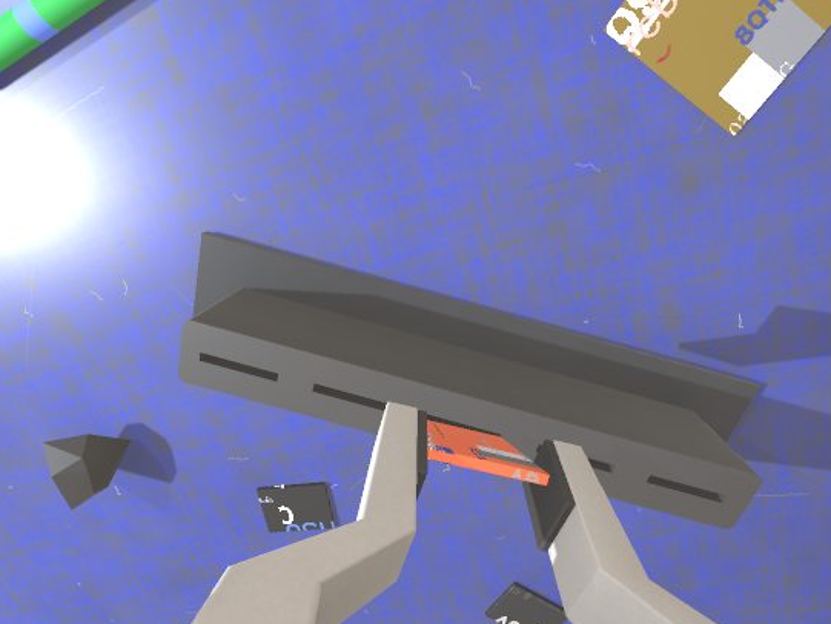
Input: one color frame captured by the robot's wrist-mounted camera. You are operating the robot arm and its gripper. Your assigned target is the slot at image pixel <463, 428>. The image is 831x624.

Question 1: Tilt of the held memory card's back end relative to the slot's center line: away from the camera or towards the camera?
towards
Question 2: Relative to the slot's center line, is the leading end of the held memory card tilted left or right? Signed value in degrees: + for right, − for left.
-11
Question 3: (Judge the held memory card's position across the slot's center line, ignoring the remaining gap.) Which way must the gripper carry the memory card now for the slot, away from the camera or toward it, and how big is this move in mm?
Away from the camera, 15 mm.
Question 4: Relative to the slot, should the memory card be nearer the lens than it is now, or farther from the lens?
Farther
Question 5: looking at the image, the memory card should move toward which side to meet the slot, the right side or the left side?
the right side
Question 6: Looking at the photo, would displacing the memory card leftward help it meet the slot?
No
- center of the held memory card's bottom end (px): (453,430)
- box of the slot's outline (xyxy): [423, 414, 504, 442]
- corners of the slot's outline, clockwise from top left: (426,414), (504,435), (500,442), (423,421)
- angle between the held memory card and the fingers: 28°
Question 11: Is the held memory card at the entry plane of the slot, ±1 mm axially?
no
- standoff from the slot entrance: 26 mm
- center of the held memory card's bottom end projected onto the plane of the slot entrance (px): (451,385)
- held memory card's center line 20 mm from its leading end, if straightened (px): (455,478)
